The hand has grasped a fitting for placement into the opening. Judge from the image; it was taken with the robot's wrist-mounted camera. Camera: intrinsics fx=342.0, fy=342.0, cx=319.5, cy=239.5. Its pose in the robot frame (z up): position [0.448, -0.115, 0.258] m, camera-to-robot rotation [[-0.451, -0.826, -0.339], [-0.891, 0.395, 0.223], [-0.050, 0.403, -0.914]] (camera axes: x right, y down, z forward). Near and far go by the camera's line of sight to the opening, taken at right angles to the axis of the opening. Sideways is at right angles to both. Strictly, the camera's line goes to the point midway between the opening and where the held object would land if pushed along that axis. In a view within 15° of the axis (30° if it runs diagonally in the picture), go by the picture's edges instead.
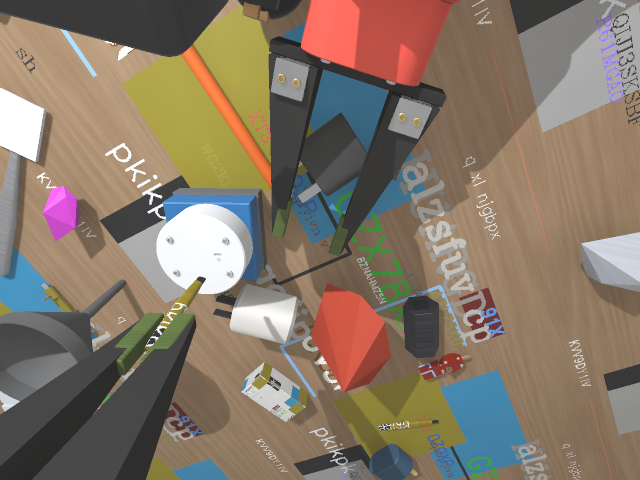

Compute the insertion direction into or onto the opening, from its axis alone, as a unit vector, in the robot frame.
[0.00, 0.00, -1.00]
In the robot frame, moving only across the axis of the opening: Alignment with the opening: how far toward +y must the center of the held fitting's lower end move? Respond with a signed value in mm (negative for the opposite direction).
-0.8
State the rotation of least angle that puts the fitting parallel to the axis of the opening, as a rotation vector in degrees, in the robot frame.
[0, 0, 0]
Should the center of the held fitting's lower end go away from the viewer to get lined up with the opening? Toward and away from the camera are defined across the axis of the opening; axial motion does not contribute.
No
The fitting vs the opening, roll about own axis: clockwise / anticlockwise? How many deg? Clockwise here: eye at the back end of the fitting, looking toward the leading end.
Hard to tell from this view: probably between 47° clockwise and 10° clockwise. I'd look again from closer, or from another side.
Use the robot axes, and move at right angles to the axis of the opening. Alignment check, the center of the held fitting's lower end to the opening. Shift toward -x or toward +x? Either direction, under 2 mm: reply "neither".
neither
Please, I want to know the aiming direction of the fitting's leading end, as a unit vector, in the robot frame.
[0.00, 0.00, -1.00]
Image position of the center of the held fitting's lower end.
(202, 277)
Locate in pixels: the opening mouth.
(217, 254)
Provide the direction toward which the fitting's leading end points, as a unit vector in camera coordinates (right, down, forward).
[0.05, -0.40, 0.91]
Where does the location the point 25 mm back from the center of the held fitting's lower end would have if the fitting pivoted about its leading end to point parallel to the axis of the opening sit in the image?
(183, 302)
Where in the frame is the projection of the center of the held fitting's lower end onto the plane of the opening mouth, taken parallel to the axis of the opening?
(217, 256)
